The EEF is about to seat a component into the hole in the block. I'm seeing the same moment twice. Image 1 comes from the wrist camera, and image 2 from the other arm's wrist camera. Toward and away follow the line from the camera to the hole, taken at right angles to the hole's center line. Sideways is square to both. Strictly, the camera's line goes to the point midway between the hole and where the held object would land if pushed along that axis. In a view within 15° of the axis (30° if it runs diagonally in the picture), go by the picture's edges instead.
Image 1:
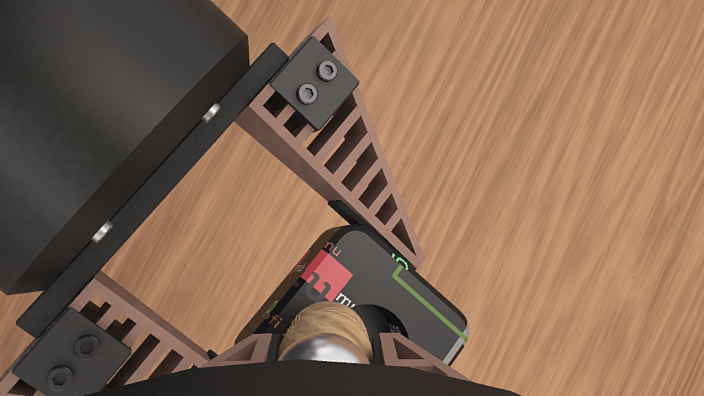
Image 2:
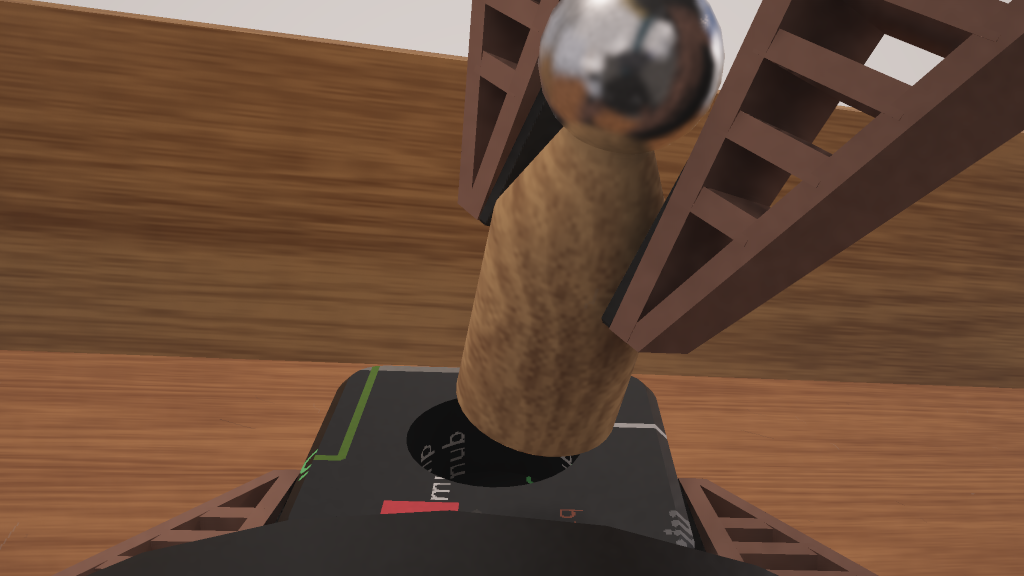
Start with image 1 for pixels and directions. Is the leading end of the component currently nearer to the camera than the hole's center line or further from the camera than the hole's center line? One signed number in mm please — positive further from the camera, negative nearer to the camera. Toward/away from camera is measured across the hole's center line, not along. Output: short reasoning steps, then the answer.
Image 1: leading end at (327, 341), hole at (366, 351)
Image 2: leading end at (535, 402), hole at (495, 436)
Let g be the gap along the axis, d the offset away from image 1's camera, and s the offset downward in image 1
s ≈ 2.4 mm
In image 1 it looks -9.1 mm out along the axis: 0.33 g + 0.94 d - 0.02 s = -9.1
In image 2 it looks 3.9 mm out along the axis: 0.86 g + 0.51 d + 0.08 s = 3.9
Solving: g = 12.7 mm, d = -14.1 mm
=> -14.1
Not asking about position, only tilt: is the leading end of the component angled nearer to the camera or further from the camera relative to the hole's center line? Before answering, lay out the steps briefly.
Leading end at (327, 341)
20 mm back along its center line: (325, 359)
If it were straight, that would be at (351, 355)
The difference has a component of 20.0 px nearer to the camera
At about 4.79 px/mm, that's 20.0 / 4.79 = 4.2 mm
Its back end leans asin(4.2 / 20) = 12° that way, so its leading end points further from the camera
=> Further
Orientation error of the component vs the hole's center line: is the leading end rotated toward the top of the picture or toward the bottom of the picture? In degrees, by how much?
Up, 9°
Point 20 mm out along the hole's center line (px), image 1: (393, 364)
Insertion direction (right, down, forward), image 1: [-0.28, 0.09, 0.96]
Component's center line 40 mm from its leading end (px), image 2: (626, 73)
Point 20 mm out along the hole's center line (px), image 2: (496, 300)
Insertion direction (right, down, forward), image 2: [-0.02, 0.93, 0.37]
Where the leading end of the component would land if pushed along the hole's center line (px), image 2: (532, 494)
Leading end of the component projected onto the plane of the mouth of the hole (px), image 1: (315, 334)
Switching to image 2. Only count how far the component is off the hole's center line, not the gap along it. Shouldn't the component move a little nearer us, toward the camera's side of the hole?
No
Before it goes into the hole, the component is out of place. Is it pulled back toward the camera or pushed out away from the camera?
Pulled back
